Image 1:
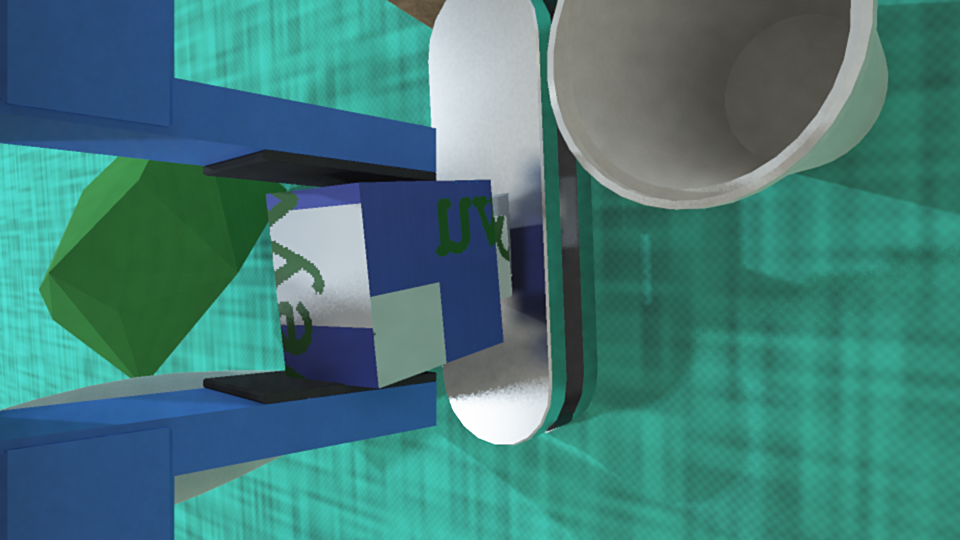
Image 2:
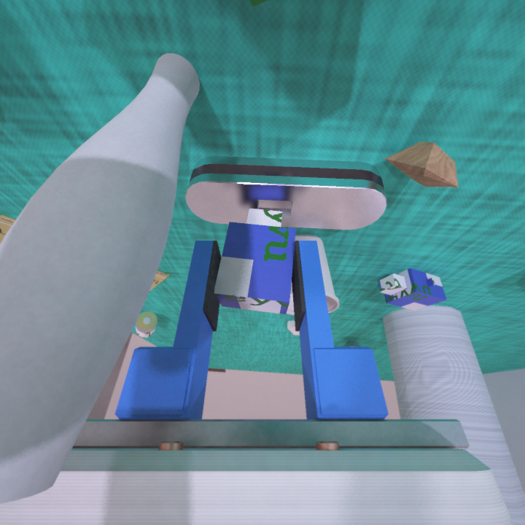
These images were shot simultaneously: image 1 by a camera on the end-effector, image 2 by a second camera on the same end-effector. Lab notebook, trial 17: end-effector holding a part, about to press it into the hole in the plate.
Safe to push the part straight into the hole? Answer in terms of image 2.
Not yet. Tilt the part's tail end 3.5° right and 5.5° to the near side, pivoting on its tip. Move the part 4.0 mm right and 2.3 mm to the near side. Then slide it straight in.
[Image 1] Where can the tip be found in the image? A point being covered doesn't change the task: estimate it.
(488, 256)
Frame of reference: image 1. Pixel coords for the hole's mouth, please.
(488, 235)
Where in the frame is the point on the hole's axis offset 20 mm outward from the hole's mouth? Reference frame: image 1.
(416, 237)
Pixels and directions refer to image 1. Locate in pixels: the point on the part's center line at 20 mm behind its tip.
(423, 268)
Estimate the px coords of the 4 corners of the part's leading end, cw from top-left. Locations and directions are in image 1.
(465, 220), (506, 217), (512, 293), (471, 293)
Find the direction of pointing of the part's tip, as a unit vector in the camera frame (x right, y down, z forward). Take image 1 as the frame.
[0.57, -0.13, 0.81]
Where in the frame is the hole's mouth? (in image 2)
(274, 208)
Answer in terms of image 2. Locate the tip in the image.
(265, 216)
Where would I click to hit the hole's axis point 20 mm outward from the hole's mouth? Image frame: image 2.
(272, 243)
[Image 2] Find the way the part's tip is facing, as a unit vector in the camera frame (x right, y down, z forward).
[0.13, -0.90, 0.41]
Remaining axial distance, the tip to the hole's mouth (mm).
2.9 mm
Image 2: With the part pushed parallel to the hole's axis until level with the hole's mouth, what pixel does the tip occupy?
(266, 211)
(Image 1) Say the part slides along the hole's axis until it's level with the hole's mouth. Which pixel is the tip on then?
(498, 255)
